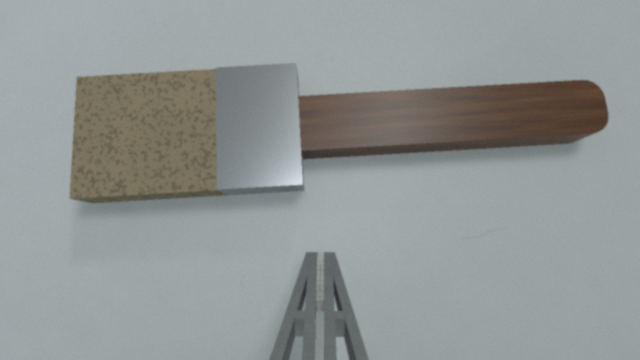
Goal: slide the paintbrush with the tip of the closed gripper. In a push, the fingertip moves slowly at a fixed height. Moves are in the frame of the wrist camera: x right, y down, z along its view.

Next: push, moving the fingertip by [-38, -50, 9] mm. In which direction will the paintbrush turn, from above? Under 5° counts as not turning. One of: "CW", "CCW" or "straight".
CW
